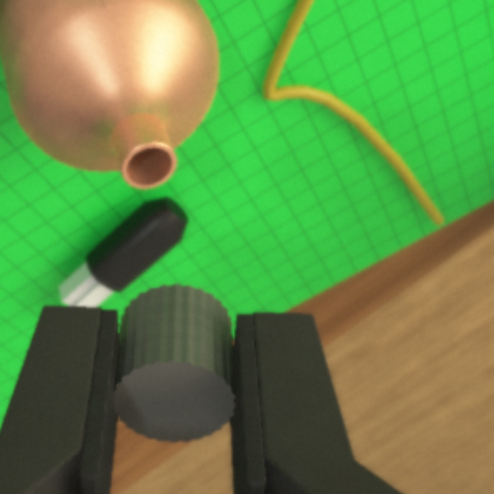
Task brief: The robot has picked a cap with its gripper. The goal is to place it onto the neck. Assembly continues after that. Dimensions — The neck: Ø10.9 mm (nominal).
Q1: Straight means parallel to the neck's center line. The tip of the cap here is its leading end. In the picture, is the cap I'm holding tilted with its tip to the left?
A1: No
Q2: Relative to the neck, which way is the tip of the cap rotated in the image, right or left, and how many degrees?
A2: Right, 14.0 degrees
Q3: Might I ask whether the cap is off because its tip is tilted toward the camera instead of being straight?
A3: No
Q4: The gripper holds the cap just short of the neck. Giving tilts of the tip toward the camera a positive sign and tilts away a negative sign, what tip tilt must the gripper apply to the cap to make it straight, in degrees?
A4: +11.9°
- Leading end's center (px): [176, 326]
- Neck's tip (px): [149, 166]
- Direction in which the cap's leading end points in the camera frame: [0.05, -0.66, 0.75]
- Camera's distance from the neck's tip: 14.3 cm
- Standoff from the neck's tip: 37.7 mm
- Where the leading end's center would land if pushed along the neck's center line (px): [123, 175]
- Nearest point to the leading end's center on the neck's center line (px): [207, 315]
